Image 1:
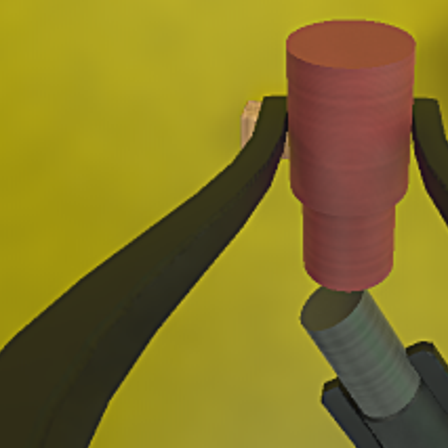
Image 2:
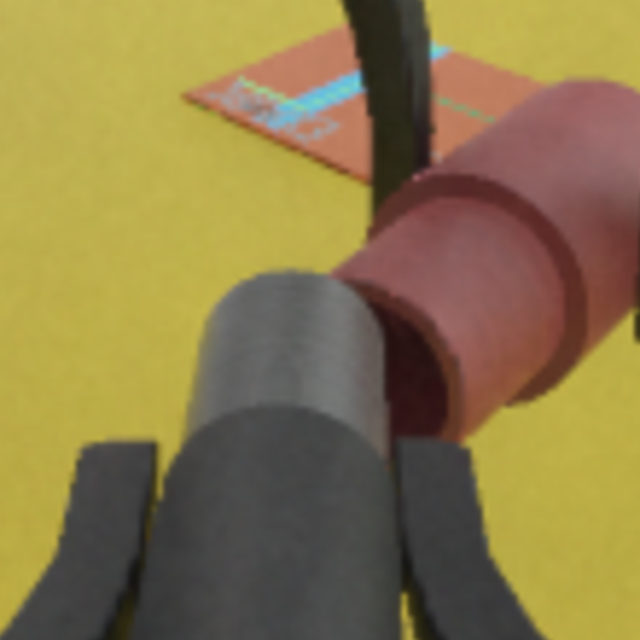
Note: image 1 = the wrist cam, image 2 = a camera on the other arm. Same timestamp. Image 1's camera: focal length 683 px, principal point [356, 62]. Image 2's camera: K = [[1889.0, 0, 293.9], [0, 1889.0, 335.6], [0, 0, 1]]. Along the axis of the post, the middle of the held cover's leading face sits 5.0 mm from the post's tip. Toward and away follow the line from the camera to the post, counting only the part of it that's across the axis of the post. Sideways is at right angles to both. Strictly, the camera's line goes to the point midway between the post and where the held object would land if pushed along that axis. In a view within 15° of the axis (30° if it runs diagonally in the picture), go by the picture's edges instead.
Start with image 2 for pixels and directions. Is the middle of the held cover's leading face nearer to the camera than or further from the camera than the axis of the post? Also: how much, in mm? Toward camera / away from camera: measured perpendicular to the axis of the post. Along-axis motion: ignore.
Further, 4.6 mm
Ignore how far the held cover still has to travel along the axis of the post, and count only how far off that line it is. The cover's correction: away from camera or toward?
Toward the camera.
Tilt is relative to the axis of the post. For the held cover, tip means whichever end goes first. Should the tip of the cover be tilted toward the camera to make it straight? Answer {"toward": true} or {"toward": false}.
{"toward": true}
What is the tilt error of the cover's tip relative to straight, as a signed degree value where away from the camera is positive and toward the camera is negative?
+4°
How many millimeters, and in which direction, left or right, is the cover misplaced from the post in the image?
6.8 mm, right
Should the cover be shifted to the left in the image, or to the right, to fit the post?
It should be shifted to the left.
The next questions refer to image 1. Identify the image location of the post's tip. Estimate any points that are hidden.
[331, 302]
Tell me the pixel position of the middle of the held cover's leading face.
[348, 260]
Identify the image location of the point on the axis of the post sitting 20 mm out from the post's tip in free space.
[286, 235]
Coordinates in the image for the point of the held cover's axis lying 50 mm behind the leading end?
[350, 58]
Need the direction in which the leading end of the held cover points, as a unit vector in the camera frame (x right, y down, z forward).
[-0.01, 0.91, 0.40]
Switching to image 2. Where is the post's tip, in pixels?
[291, 355]
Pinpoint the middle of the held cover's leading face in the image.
[366, 382]
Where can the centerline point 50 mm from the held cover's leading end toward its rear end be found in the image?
[584, 196]
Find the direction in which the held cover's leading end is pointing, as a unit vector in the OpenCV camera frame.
[-0.51, 0.39, -0.76]
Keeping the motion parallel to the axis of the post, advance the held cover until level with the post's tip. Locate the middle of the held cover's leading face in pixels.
[366, 405]
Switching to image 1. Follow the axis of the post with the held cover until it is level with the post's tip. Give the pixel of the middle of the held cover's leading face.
[358, 276]
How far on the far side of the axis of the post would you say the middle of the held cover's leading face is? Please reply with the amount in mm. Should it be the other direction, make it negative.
1.8
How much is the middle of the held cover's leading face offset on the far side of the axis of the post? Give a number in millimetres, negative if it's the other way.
1.8
